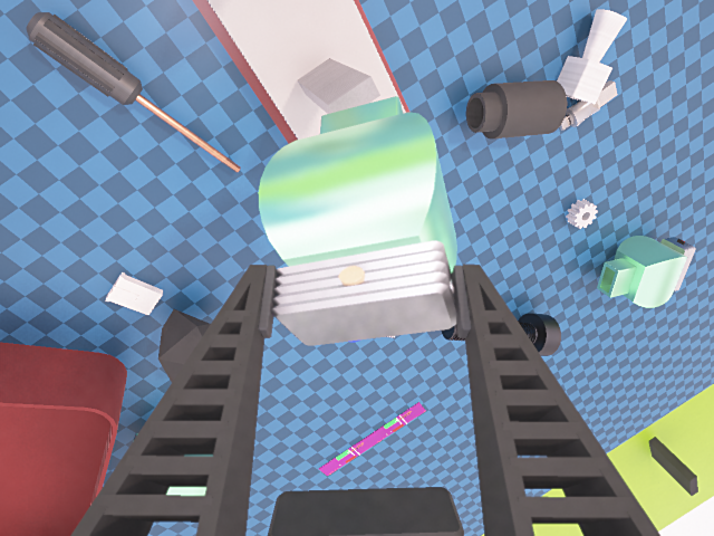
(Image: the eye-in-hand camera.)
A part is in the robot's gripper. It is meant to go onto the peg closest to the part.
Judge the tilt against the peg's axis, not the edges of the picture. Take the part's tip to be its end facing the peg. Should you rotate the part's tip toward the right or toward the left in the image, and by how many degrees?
Toward the left, 16°

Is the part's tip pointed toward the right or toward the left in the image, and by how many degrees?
Toward the right, 16°

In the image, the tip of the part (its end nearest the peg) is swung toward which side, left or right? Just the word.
right

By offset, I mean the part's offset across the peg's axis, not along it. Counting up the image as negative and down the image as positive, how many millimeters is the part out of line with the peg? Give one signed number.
+3.4 mm

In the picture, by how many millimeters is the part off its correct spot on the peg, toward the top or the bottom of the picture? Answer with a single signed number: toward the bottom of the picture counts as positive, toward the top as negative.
+3.4 mm

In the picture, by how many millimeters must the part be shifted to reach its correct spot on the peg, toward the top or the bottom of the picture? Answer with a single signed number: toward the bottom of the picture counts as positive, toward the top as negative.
-3.4 mm

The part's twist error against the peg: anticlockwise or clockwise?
The twist error is clockwise.

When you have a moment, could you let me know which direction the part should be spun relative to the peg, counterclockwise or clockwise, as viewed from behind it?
Counterclockwise

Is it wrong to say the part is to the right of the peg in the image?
Yes

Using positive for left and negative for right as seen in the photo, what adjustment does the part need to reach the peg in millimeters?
-3.9 mm

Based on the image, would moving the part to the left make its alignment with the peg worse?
Yes

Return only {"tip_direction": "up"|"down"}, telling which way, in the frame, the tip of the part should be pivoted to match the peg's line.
{"tip_direction": "down"}

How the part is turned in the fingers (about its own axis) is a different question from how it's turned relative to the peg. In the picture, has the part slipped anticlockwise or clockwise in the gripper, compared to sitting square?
anticlockwise

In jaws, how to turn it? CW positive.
+17°
